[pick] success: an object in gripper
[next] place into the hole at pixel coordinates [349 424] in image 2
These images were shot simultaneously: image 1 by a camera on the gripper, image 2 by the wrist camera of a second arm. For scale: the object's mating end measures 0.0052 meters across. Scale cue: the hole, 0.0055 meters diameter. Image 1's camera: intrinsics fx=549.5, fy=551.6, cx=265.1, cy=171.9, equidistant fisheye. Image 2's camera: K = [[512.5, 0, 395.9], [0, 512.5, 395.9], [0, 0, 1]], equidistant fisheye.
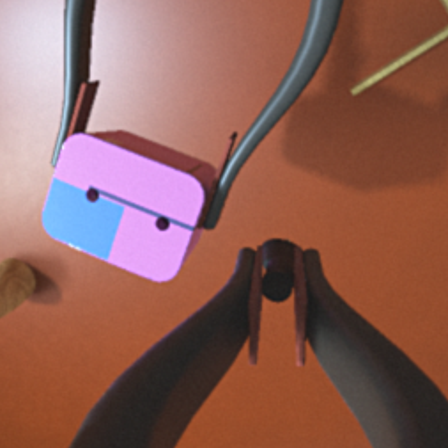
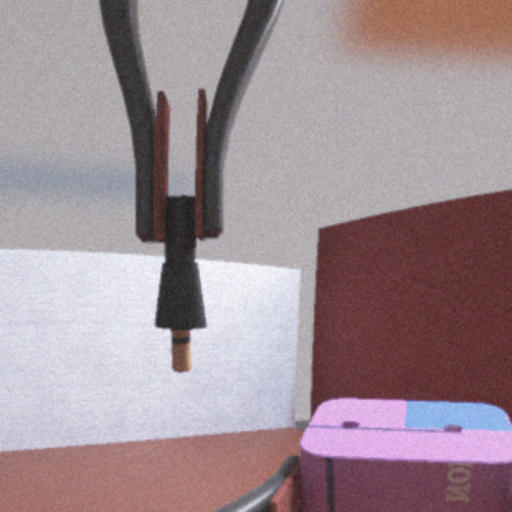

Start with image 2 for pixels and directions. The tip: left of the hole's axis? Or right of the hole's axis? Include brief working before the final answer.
Tip at (181, 370), hole at (349, 424)
Gap along the axis ≈ 18.1 mm
Pushed straight in, it lands at (189, 434)
Its miss has a component of 162.1 px left
Scale that way ≈ 3.65 px/mm
Offset = 162.1 / 3.65 = 44.4 mm
Final answer: Left
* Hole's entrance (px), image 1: (162, 223)
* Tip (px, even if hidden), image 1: (285, 246)
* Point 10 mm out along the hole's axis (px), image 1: (156, 229)
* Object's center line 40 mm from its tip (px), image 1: (278, 282)
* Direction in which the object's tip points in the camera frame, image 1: [0.08, -0.10, 0.99]
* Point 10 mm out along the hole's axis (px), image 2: (349, 390)
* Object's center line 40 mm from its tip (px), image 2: (181, 213)
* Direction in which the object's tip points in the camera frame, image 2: [-0.07, 0.95, 0.31]
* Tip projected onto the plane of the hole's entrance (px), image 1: (285, 234)
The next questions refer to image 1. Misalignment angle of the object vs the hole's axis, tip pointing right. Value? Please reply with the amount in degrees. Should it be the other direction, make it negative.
3
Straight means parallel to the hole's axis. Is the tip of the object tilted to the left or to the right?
The tip is tilted to the right.
